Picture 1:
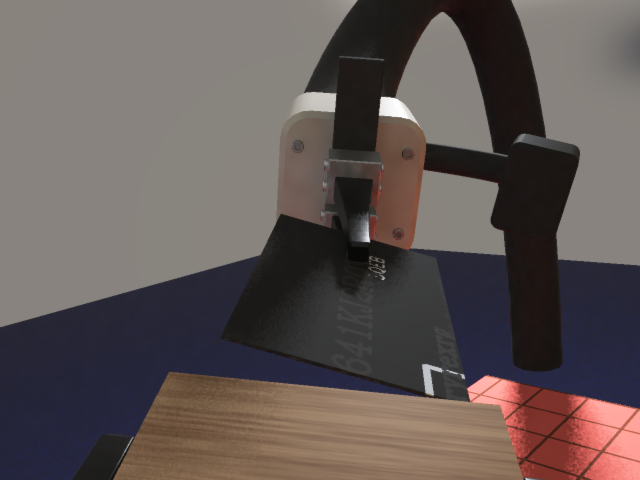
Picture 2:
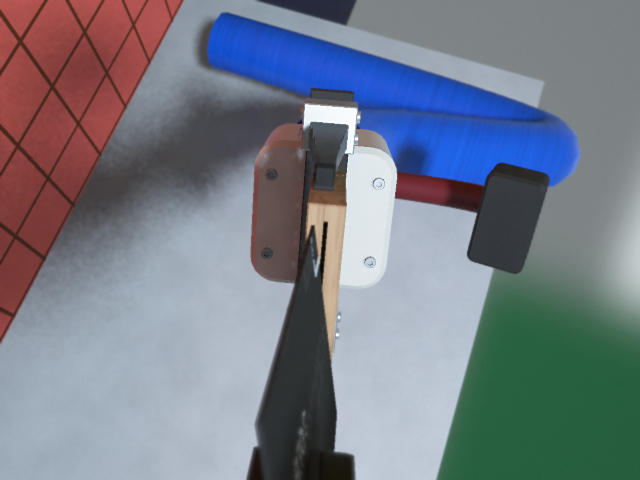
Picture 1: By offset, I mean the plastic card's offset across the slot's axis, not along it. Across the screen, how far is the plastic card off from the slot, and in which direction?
2.5 mm to the right

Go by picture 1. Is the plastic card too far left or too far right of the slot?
right

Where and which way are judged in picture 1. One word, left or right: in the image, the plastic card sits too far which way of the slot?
right

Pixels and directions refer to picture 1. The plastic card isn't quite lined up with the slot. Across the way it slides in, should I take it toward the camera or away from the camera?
away

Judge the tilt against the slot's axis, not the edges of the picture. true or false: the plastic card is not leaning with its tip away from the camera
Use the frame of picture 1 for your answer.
true

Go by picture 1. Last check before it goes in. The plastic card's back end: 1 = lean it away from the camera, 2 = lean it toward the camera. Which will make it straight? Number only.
2

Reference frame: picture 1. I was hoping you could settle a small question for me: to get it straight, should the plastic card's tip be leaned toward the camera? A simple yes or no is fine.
No
